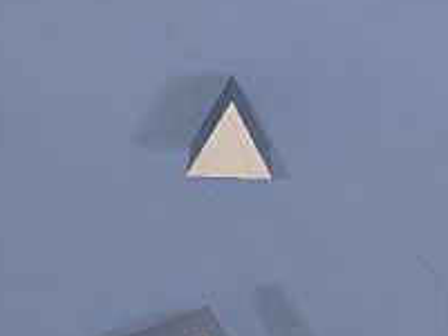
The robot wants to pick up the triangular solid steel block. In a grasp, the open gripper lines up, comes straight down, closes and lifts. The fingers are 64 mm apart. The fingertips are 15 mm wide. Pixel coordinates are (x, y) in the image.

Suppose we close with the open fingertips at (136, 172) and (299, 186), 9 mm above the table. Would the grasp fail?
Yes
